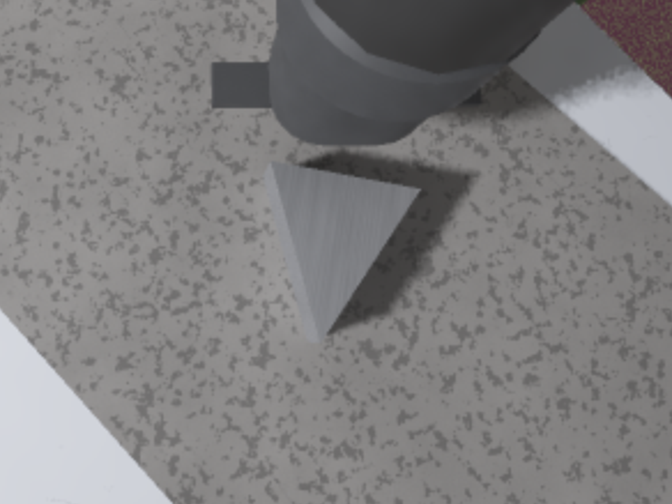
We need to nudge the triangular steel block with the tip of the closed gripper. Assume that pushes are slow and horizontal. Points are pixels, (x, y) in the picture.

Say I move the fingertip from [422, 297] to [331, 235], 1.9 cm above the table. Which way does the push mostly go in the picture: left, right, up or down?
left

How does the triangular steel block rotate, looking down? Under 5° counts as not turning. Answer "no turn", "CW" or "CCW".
no turn
